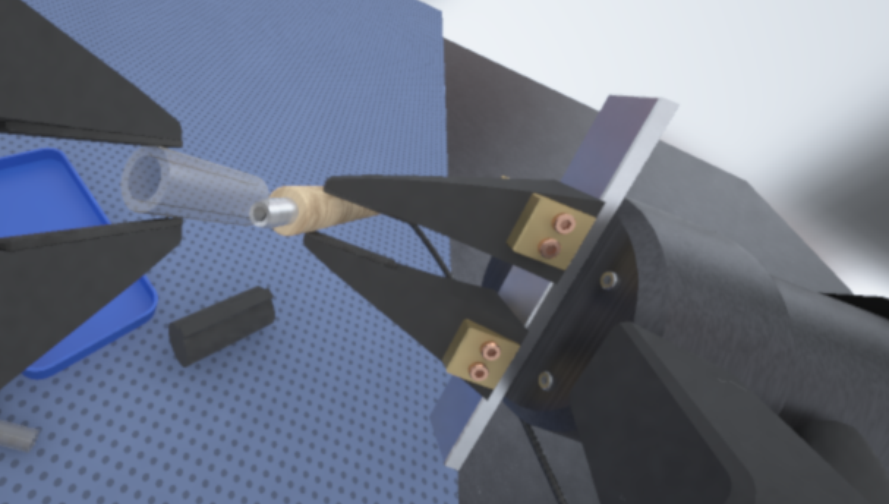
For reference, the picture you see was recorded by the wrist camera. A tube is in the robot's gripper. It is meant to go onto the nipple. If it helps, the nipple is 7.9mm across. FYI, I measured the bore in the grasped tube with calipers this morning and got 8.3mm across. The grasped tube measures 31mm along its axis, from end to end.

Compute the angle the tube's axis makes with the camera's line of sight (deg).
37 degrees
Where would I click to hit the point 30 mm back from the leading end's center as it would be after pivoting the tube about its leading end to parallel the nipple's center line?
(153, 206)
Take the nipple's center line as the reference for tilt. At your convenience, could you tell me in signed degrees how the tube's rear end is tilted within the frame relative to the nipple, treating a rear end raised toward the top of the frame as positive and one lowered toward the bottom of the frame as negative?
+9°
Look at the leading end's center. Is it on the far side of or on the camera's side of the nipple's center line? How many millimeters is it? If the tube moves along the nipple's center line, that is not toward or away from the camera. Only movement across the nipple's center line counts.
Camera's side, 0.5 mm
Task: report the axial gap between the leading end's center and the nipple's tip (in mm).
5.0 mm
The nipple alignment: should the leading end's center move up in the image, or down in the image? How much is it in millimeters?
Down, 3.5 mm
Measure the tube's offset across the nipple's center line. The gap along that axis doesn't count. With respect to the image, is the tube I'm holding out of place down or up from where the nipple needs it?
up
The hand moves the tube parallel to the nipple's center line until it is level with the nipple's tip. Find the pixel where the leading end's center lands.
(260, 200)
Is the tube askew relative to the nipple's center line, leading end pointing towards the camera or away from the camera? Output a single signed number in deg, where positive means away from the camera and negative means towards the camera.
-3
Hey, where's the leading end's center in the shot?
(249, 200)
